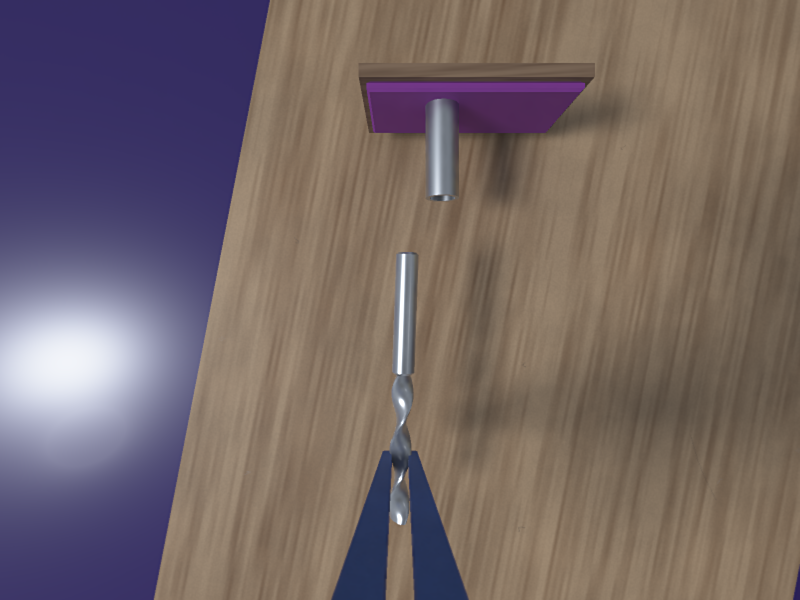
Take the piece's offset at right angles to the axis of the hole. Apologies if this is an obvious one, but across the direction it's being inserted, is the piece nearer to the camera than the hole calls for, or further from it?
nearer

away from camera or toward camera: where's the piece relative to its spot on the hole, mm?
toward camera, 6.3 mm

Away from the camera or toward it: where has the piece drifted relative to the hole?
Toward it

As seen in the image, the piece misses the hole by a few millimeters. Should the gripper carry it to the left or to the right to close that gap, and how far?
To the right, 11.7 mm

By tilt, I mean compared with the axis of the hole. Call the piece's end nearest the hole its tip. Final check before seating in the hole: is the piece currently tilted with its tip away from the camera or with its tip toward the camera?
It is tilted with its tip 2° toward the camera.

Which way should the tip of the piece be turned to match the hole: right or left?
Left
